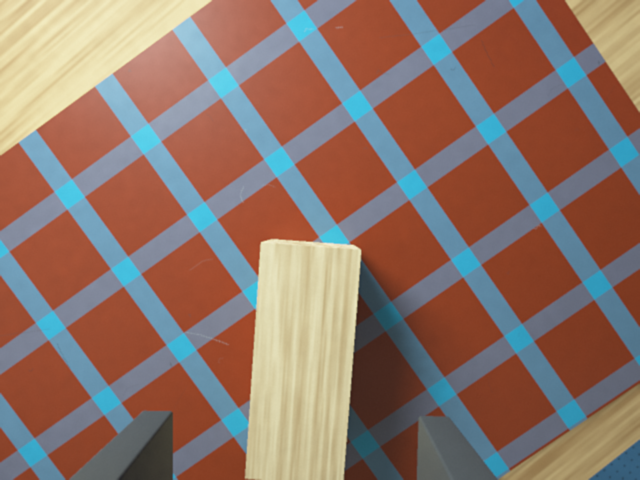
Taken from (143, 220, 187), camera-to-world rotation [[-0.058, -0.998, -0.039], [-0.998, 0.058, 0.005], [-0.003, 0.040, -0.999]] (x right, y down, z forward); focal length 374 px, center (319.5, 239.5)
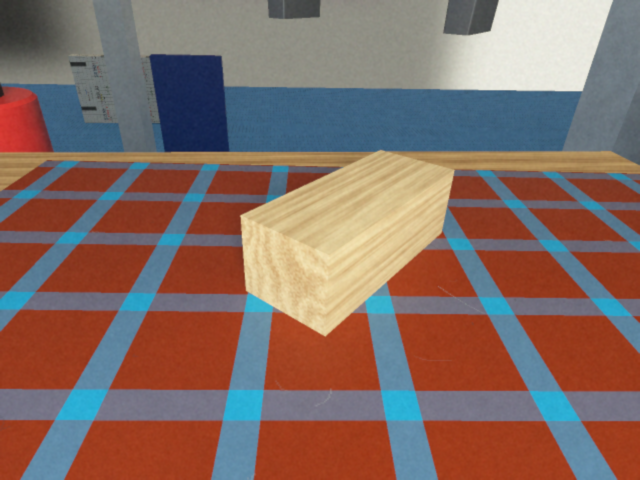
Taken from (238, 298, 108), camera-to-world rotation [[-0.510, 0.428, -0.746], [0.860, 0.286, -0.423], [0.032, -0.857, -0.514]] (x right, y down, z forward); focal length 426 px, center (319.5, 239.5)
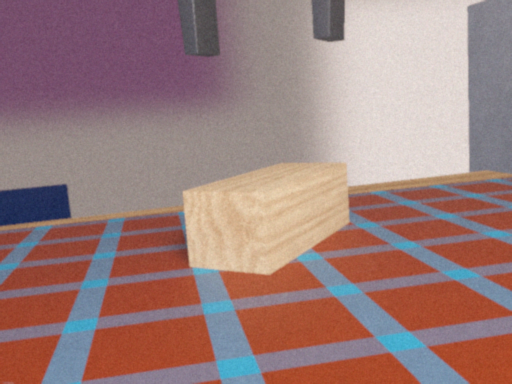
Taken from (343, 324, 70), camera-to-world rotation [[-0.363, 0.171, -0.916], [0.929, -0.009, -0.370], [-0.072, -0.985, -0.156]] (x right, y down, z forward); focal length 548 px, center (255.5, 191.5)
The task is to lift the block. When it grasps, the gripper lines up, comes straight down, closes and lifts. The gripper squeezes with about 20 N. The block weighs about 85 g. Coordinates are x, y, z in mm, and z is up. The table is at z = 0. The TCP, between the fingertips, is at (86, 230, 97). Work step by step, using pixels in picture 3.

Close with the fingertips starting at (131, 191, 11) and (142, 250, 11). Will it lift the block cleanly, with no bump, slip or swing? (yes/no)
Open fingertips: (163, 240) and (276, 251)
Their height above the table: 11 mm
Way in: clear.
The fingers overlap it by 23 mm from their tips.
Width at the pads: 40 mm
Once gripped, the pads press on it head-on.
Weight: about 85 g
Center of mass: (276, 208), 47 mm horizontally from the middle of where it's gripped
The pads can hold that.
Answer: yes
